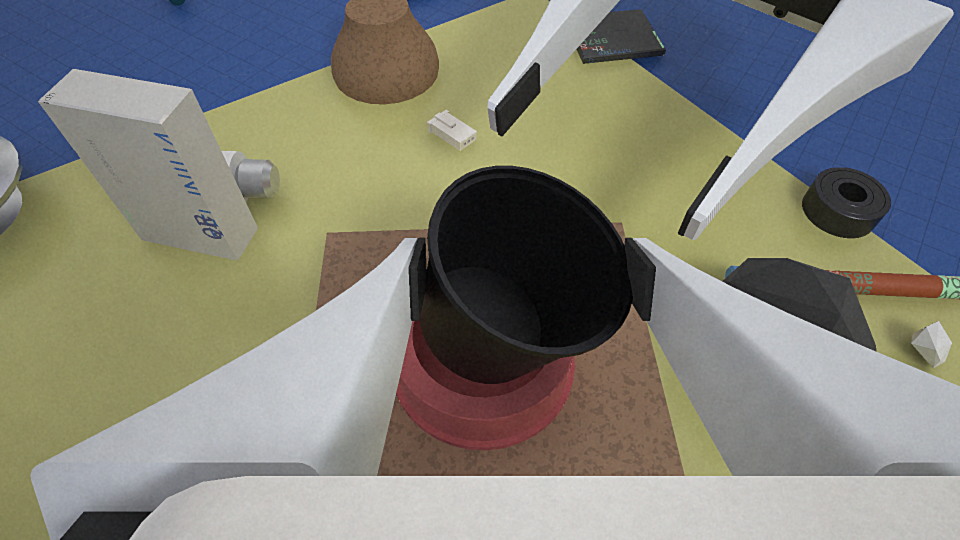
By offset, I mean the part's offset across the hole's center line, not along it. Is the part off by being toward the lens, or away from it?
Toward the lens, 1.0 mm.

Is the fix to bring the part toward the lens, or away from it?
Away from the lens, 1.0 mm.

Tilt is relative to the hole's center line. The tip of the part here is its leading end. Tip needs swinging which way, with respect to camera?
Toward the camera.

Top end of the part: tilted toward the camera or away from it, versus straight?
Toward

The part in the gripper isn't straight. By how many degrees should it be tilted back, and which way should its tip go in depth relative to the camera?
3°, tip toward the camera

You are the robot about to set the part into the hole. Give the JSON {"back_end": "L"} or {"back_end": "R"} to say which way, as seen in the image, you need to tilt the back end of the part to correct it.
{"back_end": "L"}

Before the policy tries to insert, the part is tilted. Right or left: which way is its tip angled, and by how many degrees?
Left, 19 degrees
